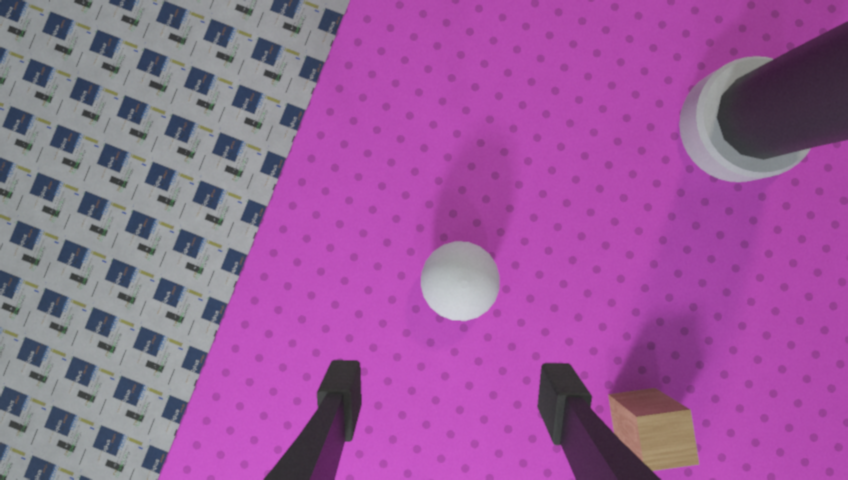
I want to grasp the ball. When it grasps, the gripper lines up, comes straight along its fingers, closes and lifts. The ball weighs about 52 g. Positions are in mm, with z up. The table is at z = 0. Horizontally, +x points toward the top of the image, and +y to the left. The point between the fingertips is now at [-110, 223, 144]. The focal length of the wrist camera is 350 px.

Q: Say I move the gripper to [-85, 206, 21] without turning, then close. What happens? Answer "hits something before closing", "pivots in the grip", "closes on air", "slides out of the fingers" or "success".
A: success

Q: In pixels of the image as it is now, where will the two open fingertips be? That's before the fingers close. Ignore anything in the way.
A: [416, 282] and [507, 283]
